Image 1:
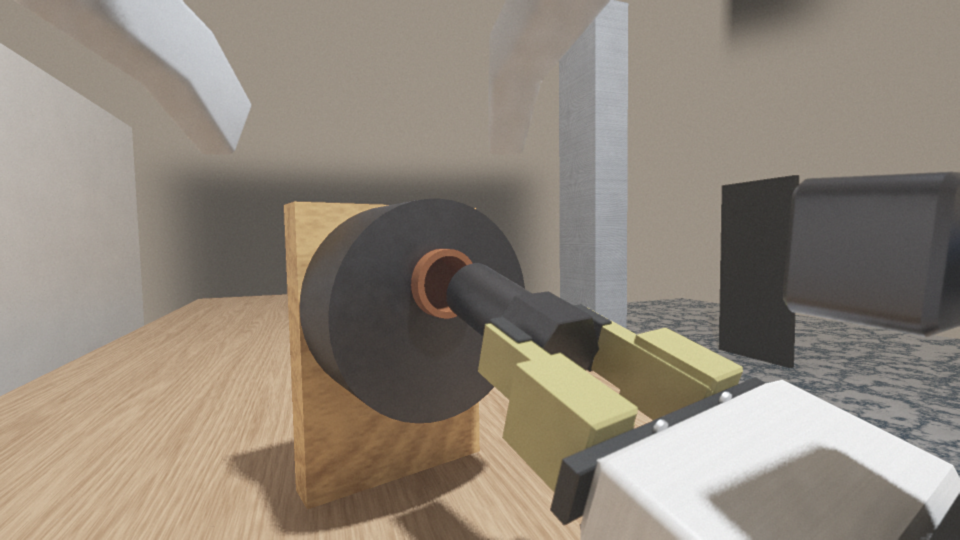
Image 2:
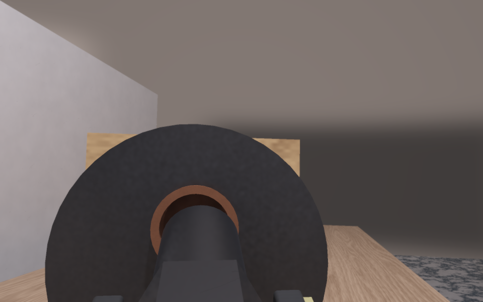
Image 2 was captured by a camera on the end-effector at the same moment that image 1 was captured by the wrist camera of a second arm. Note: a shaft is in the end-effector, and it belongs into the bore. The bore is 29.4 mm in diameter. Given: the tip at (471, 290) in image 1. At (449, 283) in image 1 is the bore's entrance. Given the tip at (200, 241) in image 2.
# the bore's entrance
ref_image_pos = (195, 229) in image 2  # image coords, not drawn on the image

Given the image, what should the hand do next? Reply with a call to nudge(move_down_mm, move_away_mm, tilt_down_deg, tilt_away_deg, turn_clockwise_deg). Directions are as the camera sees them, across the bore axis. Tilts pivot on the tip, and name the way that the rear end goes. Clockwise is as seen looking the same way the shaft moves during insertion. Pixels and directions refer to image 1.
nudge(-1.6, -2.5, -17, -3, 0)
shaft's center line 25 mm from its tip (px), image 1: (500, 310)
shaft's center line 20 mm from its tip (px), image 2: (200, 269)
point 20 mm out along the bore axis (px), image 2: (194, 236)
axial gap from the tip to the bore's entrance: 17.4 mm
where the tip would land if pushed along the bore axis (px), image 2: (200, 234)
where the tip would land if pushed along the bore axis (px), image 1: (452, 287)
